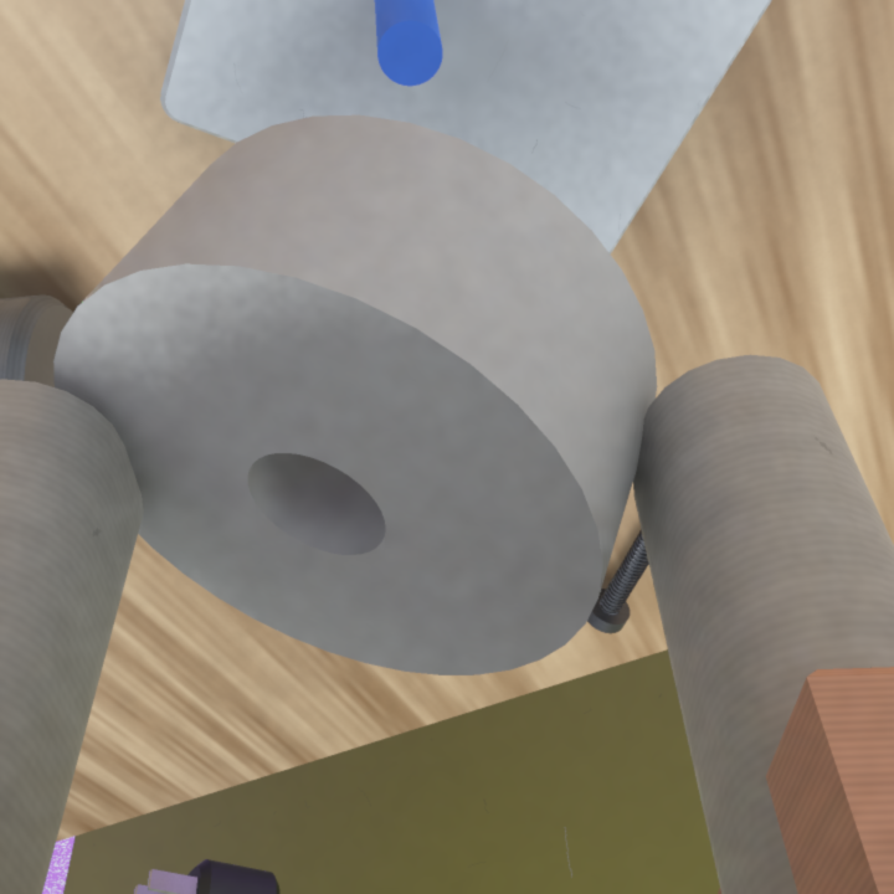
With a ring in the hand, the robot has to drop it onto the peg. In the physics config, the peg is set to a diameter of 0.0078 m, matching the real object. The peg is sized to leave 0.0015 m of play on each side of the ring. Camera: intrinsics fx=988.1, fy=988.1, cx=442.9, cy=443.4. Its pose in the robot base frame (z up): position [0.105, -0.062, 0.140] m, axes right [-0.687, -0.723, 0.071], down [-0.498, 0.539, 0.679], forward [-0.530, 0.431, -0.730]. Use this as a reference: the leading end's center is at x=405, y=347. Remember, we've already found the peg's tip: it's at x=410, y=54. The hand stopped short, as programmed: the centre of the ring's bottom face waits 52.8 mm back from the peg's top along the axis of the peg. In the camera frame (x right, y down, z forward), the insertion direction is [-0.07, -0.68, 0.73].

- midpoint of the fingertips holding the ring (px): x=385, y=452
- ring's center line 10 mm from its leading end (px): x=358, y=430
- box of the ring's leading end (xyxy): [179, 113, 656, 515]
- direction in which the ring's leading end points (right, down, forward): [0.34, -0.70, 0.63]
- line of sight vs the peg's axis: 21 degrees
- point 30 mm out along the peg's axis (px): x=424, y=174
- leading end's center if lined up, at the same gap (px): x=440, y=310
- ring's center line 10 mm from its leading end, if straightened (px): x=411, y=428
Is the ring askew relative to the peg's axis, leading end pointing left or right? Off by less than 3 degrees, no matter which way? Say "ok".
right
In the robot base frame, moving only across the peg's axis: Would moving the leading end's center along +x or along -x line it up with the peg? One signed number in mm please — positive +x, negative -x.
1
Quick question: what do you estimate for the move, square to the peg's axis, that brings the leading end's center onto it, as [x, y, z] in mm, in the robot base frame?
[0.6, -4.6, 0.0]
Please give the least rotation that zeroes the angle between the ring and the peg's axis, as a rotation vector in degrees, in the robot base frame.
[21, -13, 0]
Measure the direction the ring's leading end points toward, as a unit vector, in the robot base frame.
[-0.22, -0.35, -0.91]
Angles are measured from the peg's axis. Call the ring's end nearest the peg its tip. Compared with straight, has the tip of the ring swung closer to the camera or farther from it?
closer
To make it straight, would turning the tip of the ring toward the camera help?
No
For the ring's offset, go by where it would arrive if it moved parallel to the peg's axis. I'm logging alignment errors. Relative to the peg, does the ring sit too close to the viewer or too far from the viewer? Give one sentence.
It sits too far from the viewer.
